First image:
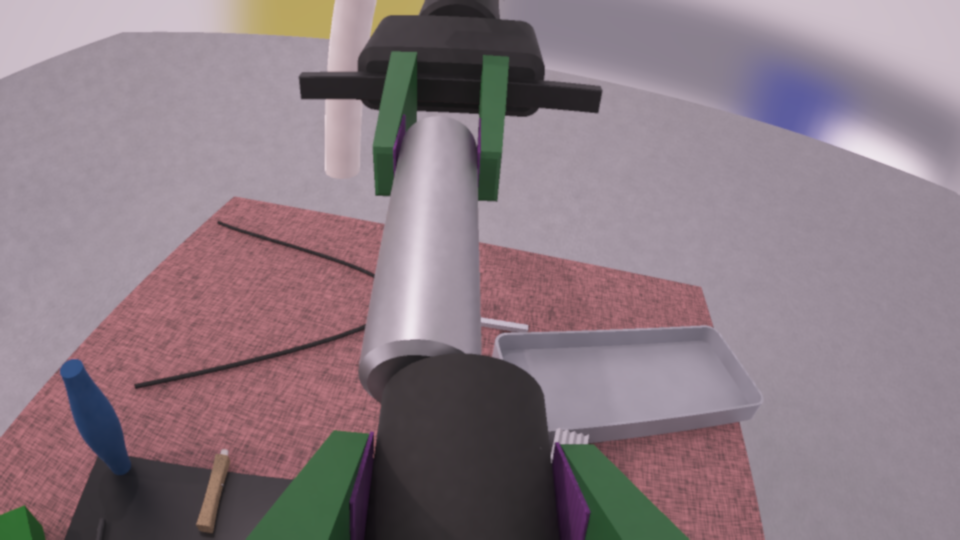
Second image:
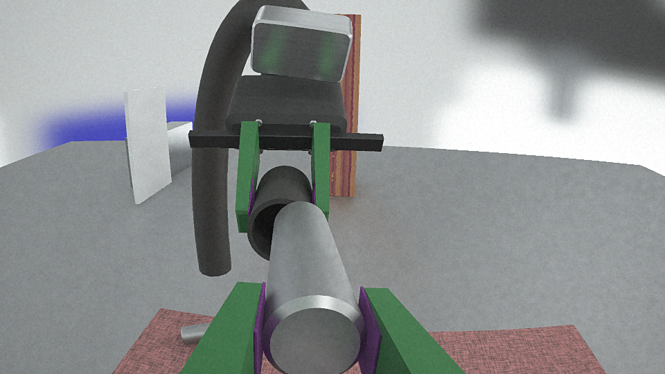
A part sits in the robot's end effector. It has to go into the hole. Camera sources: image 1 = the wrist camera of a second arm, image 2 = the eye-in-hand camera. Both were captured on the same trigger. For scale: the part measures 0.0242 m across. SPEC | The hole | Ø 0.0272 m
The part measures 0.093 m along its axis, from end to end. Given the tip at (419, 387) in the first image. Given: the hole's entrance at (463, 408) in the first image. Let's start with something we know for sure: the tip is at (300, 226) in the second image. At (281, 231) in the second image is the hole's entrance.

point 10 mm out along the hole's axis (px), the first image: (463, 369)
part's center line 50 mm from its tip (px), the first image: (431, 228)
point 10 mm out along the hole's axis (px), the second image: (280, 240)
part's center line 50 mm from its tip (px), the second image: (305, 270)
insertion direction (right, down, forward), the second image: [-0.10, -0.24, 0.97]
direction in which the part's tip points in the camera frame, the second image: [-0.11, -0.19, 0.98]
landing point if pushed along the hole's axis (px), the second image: (300, 225)
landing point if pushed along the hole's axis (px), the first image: (418, 394)
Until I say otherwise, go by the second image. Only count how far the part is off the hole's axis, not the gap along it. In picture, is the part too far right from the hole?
Yes
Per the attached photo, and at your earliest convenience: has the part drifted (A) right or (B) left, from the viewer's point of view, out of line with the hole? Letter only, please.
A
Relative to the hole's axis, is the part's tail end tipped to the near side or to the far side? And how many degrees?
near side, 3.0 degrees
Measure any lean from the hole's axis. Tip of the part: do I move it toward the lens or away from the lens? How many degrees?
Toward the lens, 3.0°
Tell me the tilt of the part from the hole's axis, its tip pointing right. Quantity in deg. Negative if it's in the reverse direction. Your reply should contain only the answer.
-0.7
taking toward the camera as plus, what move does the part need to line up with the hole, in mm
-3.5 mm
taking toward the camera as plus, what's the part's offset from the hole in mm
+3.5 mm
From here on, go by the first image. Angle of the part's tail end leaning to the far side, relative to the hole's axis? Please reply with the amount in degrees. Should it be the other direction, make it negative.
-3.0
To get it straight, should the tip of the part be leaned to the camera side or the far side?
Lean it 3.0° to the camera side.
